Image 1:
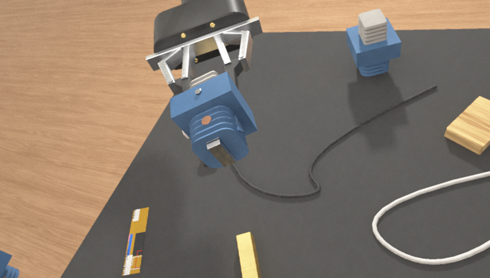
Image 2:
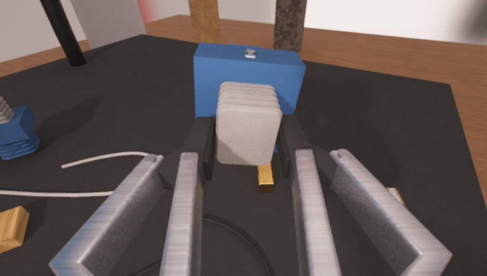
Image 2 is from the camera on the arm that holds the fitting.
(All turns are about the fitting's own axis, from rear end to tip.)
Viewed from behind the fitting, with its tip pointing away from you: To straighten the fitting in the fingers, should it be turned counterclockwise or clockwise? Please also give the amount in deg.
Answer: Counterclockwise, 7°

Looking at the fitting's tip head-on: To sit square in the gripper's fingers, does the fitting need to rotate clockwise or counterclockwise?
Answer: Clockwise

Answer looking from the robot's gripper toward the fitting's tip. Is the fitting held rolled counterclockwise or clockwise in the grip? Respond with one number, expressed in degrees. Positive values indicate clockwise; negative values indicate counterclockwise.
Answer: 7

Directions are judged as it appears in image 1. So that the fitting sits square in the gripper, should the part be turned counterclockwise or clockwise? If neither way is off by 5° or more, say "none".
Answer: Clockwise
